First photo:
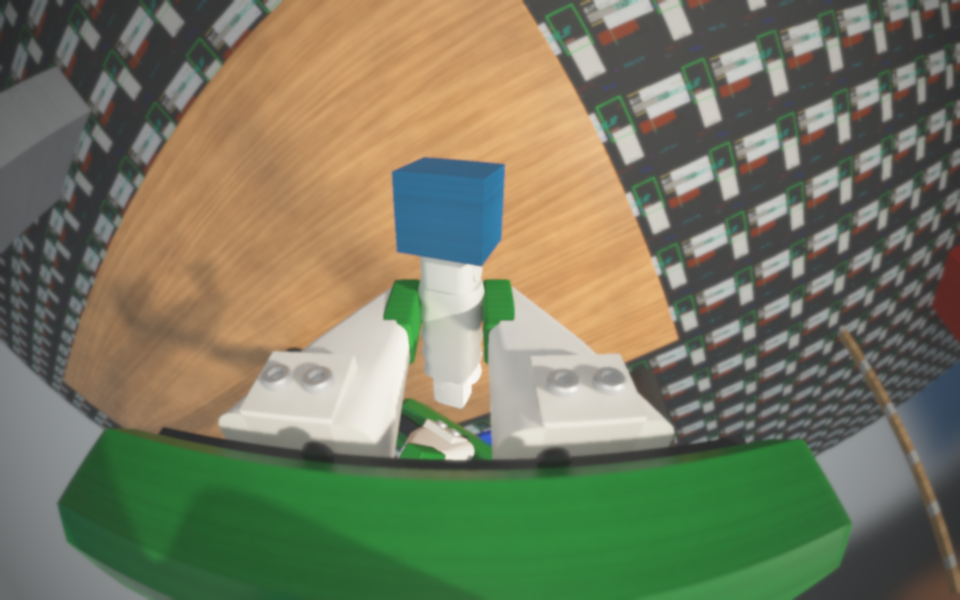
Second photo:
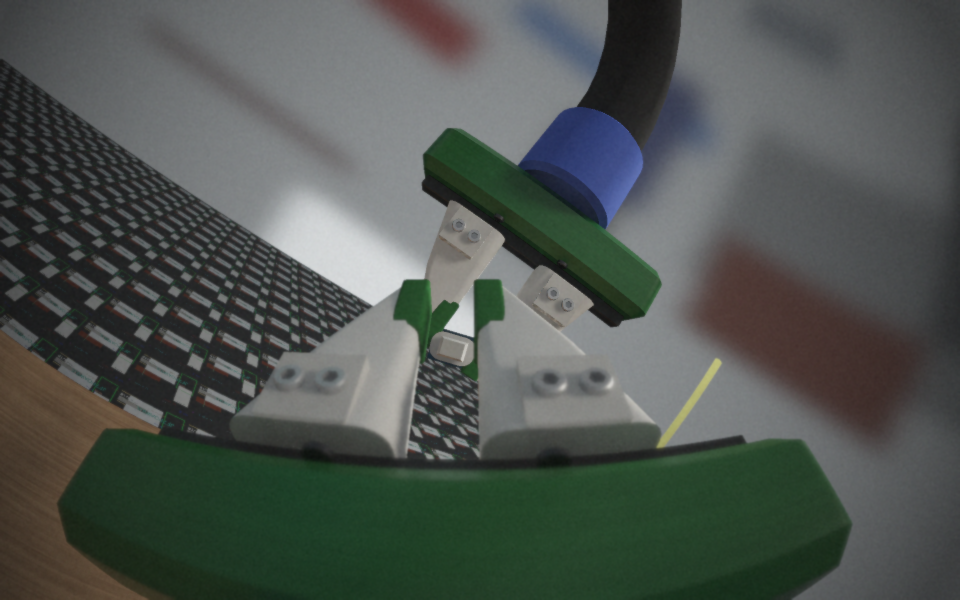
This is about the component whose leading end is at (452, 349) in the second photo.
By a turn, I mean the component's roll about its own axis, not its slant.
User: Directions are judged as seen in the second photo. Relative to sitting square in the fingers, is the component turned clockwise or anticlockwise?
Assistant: anticlockwise
